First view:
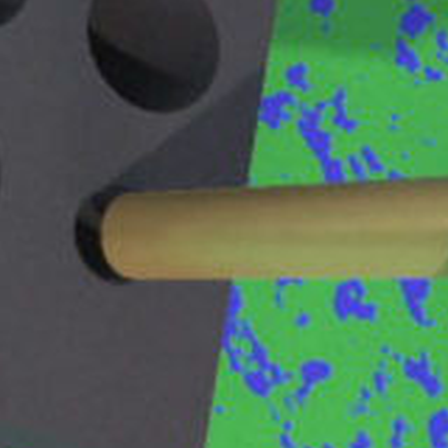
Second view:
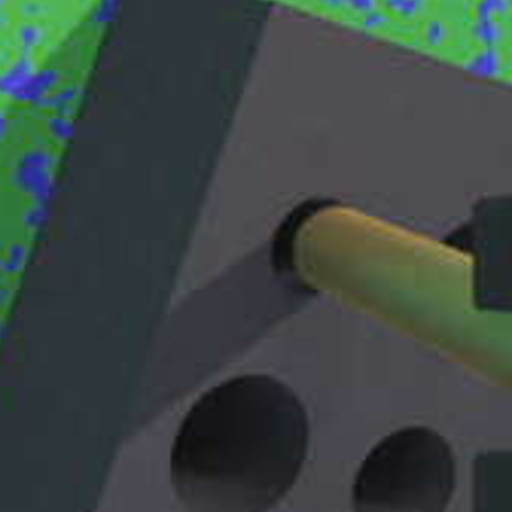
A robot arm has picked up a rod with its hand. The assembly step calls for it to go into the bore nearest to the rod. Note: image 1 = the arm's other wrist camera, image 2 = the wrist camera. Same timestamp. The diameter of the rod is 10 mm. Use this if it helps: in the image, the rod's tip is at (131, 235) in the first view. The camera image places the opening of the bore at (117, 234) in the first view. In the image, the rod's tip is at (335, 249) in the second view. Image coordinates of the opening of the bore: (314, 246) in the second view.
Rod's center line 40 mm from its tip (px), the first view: (429, 227)
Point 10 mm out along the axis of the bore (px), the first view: (160, 223)
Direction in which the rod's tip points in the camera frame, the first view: [-0.62, 0.11, 0.78]
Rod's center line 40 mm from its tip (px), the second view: (490, 321)
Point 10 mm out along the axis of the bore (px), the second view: (367, 269)
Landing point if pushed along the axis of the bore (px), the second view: (316, 241)
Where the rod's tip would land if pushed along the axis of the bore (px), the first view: (115, 239)

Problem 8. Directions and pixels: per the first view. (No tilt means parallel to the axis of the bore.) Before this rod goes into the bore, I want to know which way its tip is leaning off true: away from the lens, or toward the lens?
Toward the lens

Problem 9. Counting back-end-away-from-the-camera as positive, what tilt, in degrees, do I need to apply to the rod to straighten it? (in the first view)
-15 degrees

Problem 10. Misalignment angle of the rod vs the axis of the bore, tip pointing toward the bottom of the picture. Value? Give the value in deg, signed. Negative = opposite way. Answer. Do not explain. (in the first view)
-9

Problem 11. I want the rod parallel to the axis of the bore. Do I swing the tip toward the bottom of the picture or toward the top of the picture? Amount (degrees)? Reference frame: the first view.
Down, 9°

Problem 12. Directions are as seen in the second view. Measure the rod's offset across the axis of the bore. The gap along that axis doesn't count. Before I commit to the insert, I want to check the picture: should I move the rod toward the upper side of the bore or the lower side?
Move it toward the lower side in the picture.

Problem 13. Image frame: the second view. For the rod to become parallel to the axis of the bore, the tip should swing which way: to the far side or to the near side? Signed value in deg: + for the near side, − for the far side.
17

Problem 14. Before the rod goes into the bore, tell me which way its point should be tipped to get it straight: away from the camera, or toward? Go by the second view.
Toward
